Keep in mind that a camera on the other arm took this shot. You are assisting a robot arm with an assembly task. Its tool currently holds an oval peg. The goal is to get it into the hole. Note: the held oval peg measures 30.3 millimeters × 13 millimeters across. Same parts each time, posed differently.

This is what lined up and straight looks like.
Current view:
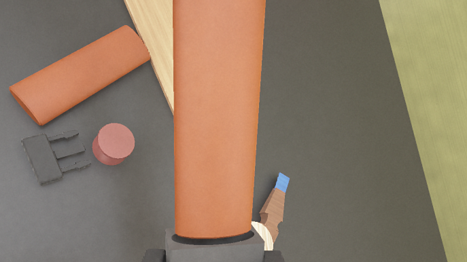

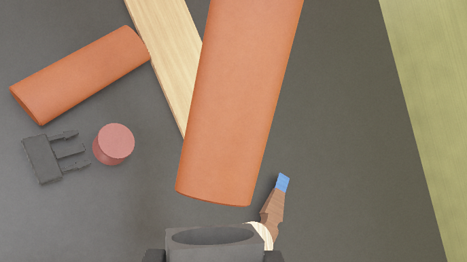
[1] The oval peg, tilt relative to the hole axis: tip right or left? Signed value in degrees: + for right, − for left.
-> -11
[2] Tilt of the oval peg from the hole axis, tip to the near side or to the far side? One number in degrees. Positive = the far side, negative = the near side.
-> -1
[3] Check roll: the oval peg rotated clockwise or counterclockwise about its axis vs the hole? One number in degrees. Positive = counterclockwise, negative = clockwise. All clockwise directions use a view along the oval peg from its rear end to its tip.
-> -11
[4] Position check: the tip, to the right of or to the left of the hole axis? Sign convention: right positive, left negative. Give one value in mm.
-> -1
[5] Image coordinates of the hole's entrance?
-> (213, 235)
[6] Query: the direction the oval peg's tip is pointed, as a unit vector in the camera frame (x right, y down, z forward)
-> [-0.21, 0.93, 0.30]

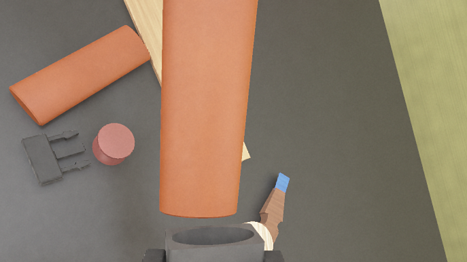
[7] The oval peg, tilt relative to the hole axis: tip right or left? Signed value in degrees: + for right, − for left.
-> -3
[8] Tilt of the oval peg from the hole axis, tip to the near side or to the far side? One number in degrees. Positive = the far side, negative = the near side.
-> 2
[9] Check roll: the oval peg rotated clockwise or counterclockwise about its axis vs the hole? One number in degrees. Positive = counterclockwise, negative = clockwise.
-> -6
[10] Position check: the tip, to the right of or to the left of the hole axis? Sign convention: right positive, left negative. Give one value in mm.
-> -6
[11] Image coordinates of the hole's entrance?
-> (213, 235)
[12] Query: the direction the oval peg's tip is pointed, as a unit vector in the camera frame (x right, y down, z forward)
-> [-0.07, 0.93, 0.36]

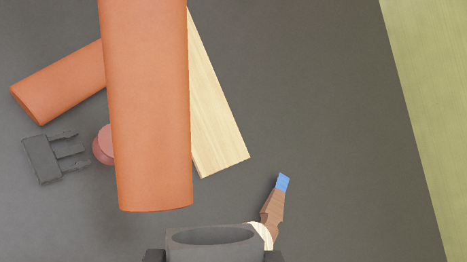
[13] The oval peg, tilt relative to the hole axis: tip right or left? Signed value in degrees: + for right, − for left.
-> 2
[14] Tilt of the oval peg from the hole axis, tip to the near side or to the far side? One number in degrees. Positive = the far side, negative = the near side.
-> 0
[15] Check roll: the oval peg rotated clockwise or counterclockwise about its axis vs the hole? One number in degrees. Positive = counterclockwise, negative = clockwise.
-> 0
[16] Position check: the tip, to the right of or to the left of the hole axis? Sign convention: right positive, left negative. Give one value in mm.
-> -23
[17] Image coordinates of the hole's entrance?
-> (213, 235)
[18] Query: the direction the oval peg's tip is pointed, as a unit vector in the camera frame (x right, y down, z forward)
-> [0.01, 0.94, 0.33]

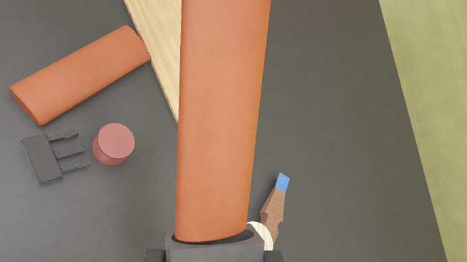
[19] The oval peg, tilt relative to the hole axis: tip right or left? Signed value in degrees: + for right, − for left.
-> -2
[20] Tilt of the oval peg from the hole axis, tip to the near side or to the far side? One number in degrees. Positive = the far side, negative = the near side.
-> 3
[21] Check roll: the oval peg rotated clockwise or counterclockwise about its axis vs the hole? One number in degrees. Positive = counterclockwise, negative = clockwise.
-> 15
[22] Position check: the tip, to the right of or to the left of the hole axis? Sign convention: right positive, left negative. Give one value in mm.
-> -1
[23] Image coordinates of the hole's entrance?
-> (213, 235)
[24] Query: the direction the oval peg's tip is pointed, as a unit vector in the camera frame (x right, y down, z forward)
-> [-0.07, 0.93, 0.37]

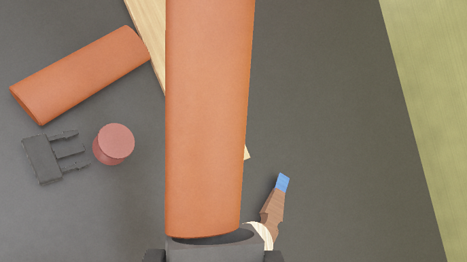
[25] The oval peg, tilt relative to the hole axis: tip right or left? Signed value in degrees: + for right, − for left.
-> -1
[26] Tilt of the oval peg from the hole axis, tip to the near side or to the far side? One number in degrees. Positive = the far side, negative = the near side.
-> -1
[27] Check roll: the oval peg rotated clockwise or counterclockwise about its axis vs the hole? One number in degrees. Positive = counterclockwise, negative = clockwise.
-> 9
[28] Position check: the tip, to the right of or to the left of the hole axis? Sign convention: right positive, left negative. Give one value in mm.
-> -4
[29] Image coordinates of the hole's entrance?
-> (213, 235)
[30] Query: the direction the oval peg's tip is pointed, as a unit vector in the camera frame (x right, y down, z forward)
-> [-0.05, 0.95, 0.31]

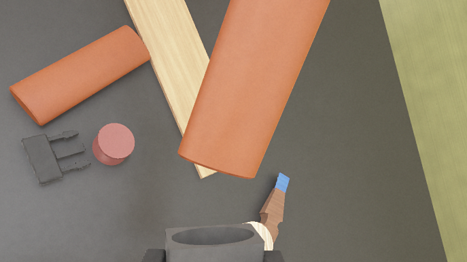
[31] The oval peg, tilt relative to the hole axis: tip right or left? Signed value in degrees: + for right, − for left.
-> -19
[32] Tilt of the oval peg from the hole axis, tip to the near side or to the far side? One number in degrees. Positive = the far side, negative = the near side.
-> 0
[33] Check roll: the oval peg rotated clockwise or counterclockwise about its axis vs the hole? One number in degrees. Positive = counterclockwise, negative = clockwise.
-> 0
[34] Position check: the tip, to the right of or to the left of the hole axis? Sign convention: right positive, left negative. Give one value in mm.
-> 0
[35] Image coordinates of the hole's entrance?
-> (213, 235)
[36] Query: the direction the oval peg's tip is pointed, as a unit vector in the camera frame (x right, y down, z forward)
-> [-0.35, 0.89, 0.30]

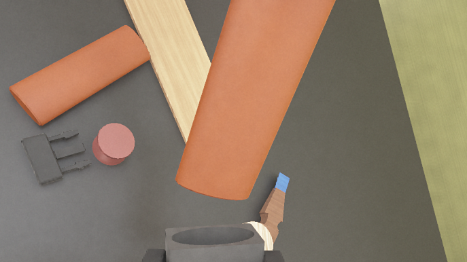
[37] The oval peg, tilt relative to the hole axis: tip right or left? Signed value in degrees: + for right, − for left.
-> -17
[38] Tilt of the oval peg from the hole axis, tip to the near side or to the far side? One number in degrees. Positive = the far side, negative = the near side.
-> 11
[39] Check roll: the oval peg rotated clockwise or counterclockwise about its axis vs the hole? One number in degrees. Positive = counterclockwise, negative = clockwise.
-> -3
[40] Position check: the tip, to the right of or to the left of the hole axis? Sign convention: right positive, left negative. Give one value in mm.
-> -1
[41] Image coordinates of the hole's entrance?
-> (213, 235)
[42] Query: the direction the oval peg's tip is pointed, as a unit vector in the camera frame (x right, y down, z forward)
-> [-0.32, 0.82, 0.48]
